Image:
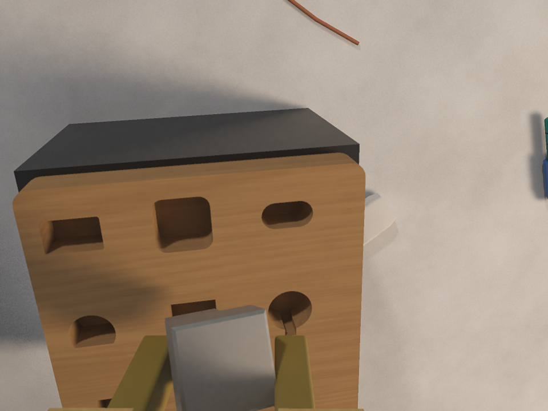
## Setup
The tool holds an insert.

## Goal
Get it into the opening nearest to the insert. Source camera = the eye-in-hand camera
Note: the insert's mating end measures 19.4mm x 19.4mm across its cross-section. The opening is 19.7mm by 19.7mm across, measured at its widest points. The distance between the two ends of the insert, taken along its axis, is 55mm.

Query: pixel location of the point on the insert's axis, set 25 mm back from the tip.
(206, 349)
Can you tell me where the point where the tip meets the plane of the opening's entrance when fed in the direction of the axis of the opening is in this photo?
(193, 314)
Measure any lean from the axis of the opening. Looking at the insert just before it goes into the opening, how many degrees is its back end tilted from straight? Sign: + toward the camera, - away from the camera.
+26.8°
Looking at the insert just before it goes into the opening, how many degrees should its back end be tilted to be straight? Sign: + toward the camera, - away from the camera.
-26.8°
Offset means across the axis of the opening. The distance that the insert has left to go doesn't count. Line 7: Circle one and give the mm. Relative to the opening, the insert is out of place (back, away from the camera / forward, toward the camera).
Forward, toward the camera, 3.9 mm
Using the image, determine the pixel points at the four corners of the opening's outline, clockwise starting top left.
(167, 305), (215, 299), (219, 339), (172, 345)
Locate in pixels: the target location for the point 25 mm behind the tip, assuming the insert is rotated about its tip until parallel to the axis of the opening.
(194, 383)
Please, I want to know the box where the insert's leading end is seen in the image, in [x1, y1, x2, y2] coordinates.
[164, 308, 221, 369]
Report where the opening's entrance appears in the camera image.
(193, 322)
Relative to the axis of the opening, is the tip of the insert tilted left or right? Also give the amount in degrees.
left, 9.4°
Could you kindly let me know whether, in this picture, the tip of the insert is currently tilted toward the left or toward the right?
The tip is tilted toward the left.
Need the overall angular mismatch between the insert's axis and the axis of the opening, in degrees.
28.3°
